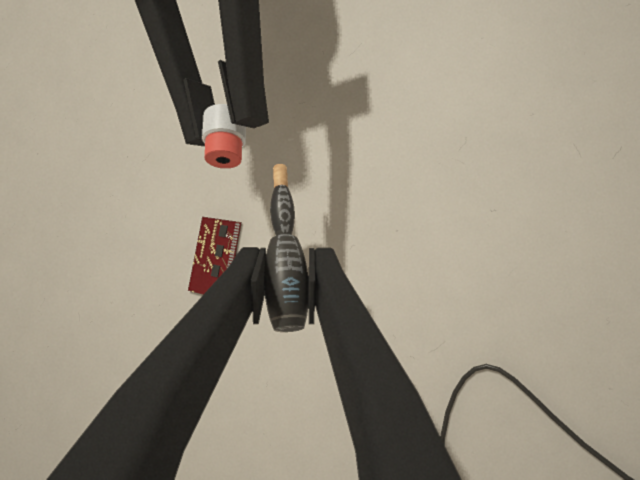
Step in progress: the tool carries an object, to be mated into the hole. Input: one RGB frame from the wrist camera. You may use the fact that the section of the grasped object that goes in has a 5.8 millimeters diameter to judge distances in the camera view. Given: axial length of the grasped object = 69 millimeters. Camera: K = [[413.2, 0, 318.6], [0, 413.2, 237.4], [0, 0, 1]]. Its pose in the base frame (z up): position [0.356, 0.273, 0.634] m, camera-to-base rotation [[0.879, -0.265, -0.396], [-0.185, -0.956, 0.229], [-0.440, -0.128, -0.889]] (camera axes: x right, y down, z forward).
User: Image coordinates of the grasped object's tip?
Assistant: (280, 167)
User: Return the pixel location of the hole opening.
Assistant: (223, 160)
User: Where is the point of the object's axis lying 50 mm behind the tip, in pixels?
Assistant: (286, 278)
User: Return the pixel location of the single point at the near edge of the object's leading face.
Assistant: (280, 163)
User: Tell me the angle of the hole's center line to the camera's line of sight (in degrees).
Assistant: 61°
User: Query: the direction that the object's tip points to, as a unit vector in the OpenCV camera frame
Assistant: [-0.09, -0.91, 0.40]
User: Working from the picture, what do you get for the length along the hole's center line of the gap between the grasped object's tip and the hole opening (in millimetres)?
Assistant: 10 mm
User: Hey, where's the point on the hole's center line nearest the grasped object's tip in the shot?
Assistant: (222, 180)
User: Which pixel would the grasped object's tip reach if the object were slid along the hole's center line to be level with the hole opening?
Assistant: (280, 146)
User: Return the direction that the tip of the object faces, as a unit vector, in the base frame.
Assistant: [0.01, 0.98, -0.21]
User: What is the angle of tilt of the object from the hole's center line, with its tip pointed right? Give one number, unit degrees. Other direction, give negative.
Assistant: -2
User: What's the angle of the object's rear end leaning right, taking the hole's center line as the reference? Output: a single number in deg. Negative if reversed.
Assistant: +2
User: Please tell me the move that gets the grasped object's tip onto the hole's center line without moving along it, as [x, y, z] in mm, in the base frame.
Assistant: [-28.8, 3.2, 2.7]
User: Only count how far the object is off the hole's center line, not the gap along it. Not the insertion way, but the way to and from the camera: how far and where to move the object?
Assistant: 15 mm farther from the camera
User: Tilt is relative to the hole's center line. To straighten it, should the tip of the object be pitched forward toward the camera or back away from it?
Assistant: The tip should be pitched forward toward the camera.
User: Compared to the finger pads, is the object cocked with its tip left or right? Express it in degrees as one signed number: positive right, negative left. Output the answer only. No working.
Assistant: -5
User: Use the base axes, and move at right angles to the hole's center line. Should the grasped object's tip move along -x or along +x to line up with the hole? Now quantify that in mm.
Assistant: -x, 29 mm
